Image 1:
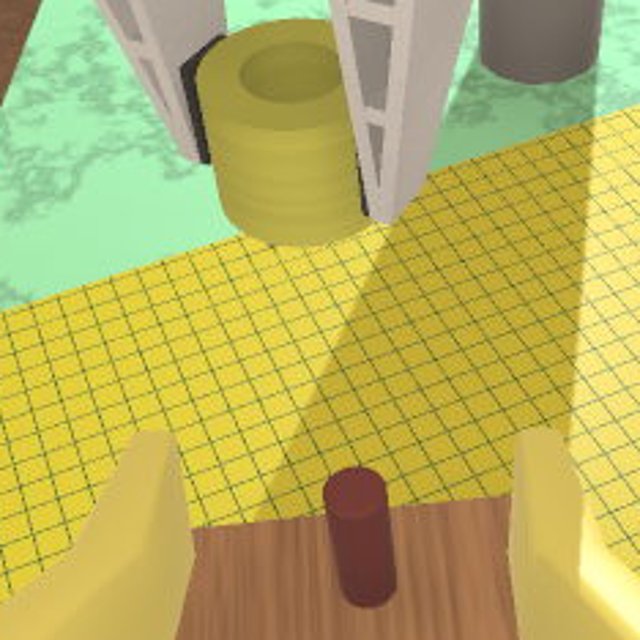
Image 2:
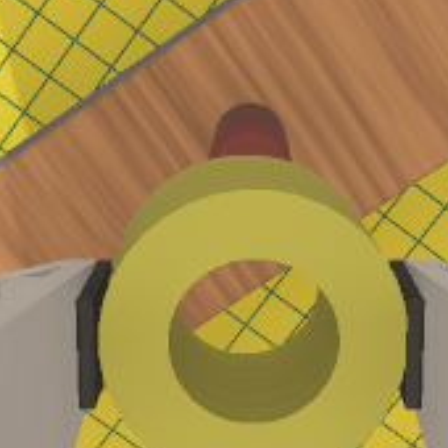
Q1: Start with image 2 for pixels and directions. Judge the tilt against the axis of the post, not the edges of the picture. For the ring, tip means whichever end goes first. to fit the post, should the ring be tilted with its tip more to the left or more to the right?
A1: right

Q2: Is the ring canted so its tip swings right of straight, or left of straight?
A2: Left
